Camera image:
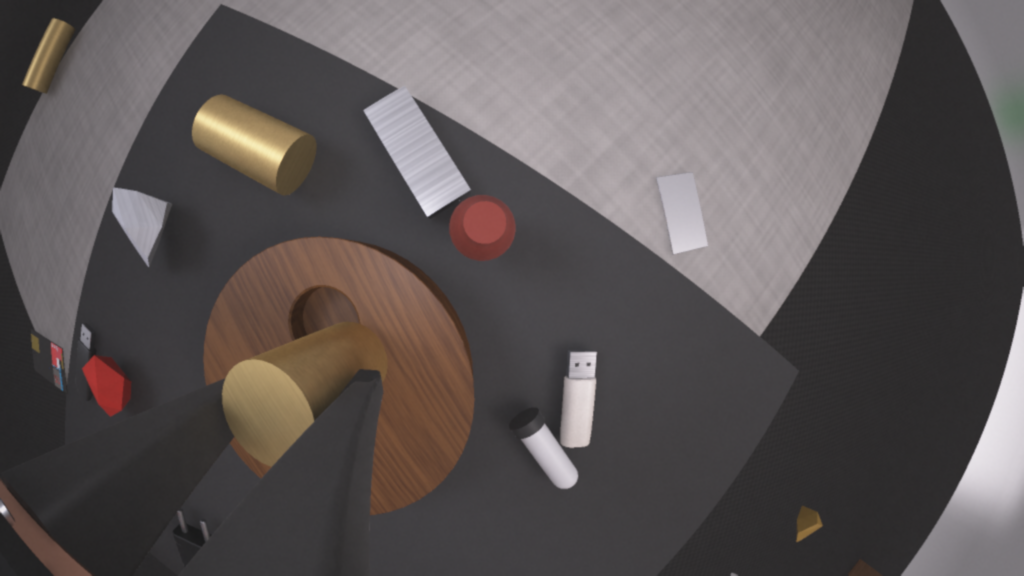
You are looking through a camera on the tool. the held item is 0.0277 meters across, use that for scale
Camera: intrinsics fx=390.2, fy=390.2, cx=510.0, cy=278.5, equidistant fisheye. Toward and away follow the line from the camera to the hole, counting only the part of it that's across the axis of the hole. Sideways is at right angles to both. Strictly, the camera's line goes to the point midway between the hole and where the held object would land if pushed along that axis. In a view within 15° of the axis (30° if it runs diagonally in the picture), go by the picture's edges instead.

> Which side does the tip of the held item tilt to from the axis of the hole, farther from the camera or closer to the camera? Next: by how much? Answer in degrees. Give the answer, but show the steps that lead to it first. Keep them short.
Tip at (351, 359)
50 mm back along its center line: (276, 409)
If it were straight, that would be at (295, 410)
The difference has a component of 14.8 px farther from the camera
At about 3.18 px/mm, that's 14.8 / 3.18 = 4.7 mm
Its rear end leans asin(4.7 / 50) = 5° that way, so its tip points closer to the camera
Final answer: 5 degrees closer

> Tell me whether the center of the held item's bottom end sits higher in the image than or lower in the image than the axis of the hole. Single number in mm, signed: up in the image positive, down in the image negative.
-16.1

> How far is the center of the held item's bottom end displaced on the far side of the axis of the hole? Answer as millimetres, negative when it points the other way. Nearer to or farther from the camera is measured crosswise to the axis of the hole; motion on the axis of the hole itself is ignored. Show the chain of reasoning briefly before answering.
Tip at (351, 359), hole at (323, 325)
Gap along the axis ≈ 3.8 mm
Pushed straight in, it lands at (354, 357)
Its miss has a component of 9.4 px closer to the camera
Scale that way ≈ 2.44 px/mm
Offset = 9.4 / 2.44 = 3.9 mm
Final answer: -3.9

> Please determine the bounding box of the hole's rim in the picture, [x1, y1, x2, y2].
[290, 287, 358, 362]

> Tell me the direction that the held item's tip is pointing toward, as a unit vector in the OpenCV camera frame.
[0.00, -0.06, 1.00]

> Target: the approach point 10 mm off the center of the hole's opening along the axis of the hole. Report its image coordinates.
(313, 329)

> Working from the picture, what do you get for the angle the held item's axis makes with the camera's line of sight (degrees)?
28
